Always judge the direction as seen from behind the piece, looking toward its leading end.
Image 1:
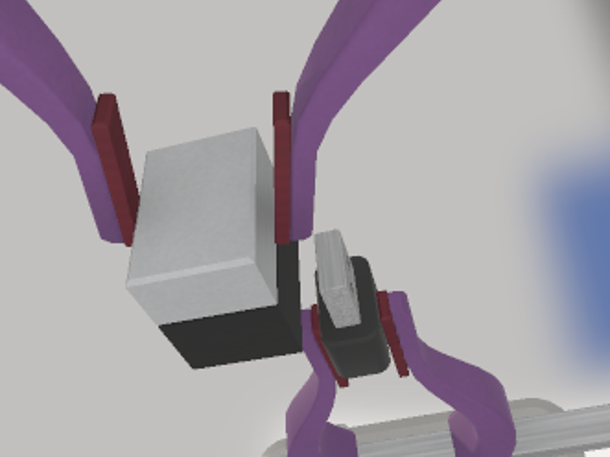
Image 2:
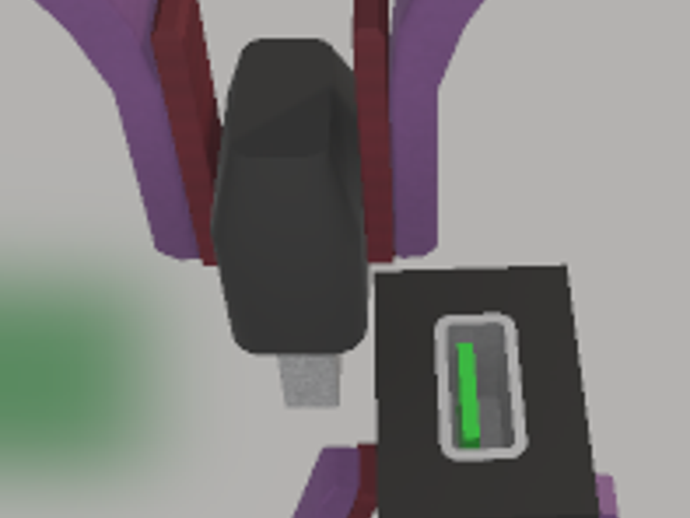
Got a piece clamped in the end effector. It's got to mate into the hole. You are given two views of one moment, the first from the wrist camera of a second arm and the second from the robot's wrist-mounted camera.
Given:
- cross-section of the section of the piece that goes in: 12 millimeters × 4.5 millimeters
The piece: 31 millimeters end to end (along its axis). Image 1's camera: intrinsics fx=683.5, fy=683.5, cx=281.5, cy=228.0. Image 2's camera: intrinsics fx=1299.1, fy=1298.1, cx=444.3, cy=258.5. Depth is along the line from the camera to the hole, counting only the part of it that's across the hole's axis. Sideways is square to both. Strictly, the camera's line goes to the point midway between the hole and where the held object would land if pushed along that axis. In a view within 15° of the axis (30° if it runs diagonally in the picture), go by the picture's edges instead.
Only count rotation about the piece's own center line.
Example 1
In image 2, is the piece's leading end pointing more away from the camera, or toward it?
Away
